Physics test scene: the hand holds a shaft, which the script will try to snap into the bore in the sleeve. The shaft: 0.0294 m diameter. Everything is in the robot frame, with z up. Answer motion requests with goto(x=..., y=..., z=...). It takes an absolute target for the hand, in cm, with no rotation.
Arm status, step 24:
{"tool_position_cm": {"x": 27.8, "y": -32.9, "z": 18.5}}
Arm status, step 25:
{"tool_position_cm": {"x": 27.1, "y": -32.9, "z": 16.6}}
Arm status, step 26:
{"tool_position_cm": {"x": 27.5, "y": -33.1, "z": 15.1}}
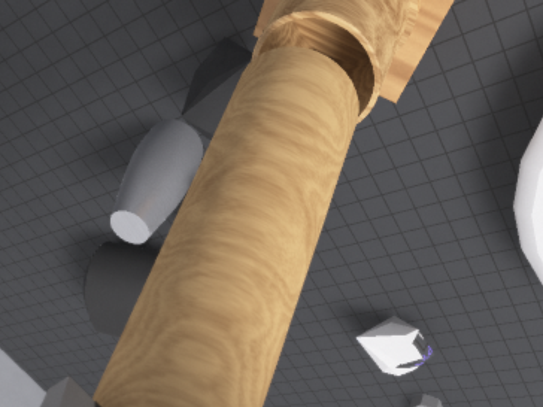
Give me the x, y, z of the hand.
{"x": 27.5, "y": -33.1, "z": 15.1}
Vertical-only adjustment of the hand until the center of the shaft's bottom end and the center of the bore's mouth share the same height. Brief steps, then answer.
Now at {"x": 27.5, "y": -33.1, "z": 15.1}
Move by {"x": 0.0, "y": 0.0, "z": -1.1}
x: 27.5 + 0.0 = 27.5
y: -33.1 + 0.0 = -33.1
z: 15.1 - 1.1 = 14.0
Answer: goto(x=27.5, y=-33.1, z=14.0)
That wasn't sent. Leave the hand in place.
goto(x=27.5, y=-33.1, z=15.1)
